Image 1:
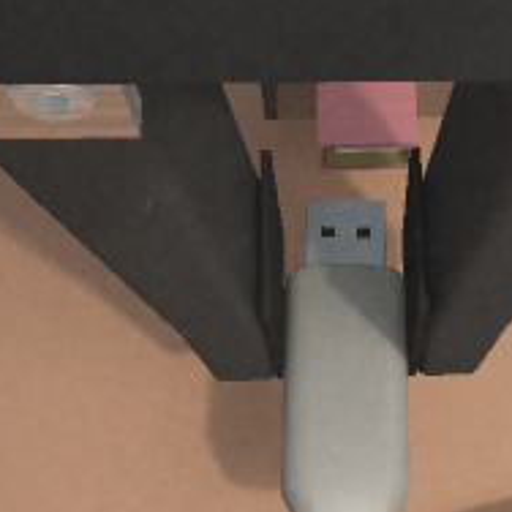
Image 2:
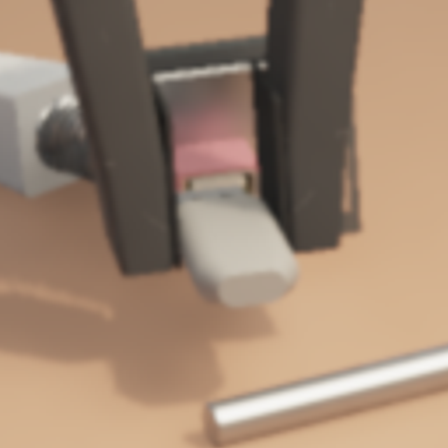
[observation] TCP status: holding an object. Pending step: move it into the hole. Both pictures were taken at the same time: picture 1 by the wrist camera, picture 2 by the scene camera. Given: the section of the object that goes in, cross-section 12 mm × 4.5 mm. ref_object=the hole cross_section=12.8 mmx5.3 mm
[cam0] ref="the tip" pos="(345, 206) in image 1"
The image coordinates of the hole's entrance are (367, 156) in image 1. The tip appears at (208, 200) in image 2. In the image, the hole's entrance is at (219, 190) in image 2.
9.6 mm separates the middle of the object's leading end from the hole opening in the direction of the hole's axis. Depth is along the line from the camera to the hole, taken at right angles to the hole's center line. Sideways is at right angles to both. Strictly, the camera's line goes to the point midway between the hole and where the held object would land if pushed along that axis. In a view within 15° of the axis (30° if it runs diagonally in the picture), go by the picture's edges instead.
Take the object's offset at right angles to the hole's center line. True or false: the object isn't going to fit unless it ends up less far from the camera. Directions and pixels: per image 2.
False
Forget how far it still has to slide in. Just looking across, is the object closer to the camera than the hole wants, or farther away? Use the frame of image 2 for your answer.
closer
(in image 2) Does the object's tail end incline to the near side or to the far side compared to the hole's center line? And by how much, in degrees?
Near side, 4 degrees
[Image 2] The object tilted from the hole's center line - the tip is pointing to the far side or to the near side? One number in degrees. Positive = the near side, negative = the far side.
-4
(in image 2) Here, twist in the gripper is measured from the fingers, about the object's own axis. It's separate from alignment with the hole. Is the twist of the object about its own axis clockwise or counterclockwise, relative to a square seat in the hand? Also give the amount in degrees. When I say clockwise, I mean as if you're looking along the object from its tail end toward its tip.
0 degrees
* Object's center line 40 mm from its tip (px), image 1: (345, 458)
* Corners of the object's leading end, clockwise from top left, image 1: (305, 198), (385, 199), (385, 214), (306, 213)
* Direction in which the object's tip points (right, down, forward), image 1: [-0.03, -0.92, 0.38]
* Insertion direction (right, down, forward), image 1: [-0.05, -0.94, 0.33]
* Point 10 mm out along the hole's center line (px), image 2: (229, 208)
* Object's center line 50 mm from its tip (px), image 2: (251, 286)
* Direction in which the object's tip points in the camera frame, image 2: [-0.16, -0.30, 0.94]
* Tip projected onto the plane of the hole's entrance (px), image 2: (199, 182)
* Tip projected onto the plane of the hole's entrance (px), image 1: (344, 150)
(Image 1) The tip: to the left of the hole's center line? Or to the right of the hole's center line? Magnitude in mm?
Left, 3.6 mm
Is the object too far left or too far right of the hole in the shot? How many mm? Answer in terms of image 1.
Left, 3.6 mm
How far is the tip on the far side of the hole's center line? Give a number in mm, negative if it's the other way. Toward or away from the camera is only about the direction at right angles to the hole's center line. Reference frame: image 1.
-2.0
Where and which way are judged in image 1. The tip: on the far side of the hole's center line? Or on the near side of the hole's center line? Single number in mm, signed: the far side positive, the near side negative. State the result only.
-2.0
